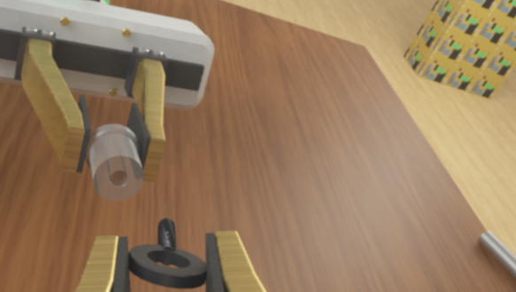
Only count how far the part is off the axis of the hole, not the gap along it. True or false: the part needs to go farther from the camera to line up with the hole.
False
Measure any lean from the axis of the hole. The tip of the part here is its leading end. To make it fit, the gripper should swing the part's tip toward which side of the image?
Left
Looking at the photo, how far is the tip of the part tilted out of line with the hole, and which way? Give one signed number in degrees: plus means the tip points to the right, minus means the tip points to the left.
6°
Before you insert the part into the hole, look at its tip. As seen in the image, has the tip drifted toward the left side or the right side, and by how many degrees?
The right side, 6 degrees
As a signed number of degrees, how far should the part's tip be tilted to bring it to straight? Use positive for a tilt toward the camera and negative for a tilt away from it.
+18°
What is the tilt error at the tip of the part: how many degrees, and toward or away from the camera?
18° away from the camera
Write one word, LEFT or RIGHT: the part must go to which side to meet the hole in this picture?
LEFT
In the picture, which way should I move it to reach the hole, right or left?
left
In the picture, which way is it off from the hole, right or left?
right
